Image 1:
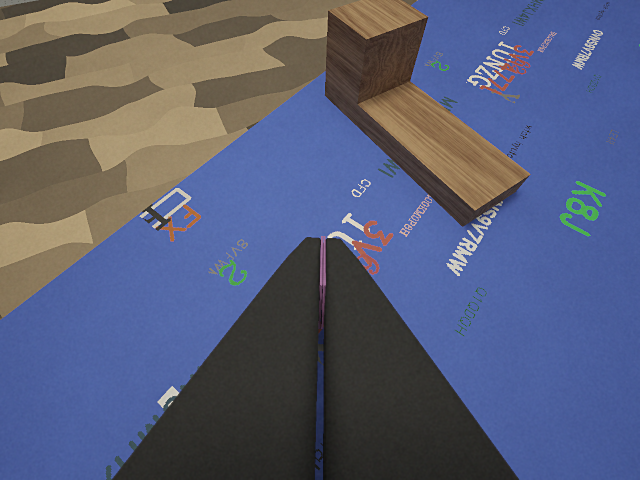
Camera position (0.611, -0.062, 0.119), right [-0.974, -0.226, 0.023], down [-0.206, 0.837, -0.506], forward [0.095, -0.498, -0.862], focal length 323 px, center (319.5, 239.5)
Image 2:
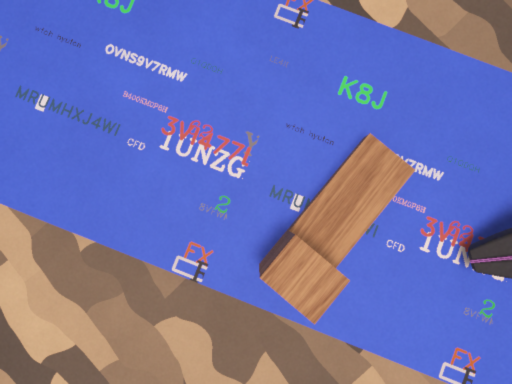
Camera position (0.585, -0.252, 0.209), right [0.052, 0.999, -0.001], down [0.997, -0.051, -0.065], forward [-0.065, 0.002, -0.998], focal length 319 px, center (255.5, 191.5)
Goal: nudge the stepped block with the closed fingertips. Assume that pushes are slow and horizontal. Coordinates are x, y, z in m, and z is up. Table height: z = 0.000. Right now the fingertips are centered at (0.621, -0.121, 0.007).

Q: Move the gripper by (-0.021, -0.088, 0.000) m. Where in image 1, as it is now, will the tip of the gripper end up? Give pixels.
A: (399, 117)

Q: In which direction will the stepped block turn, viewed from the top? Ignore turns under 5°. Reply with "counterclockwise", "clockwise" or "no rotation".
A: counterclockwise
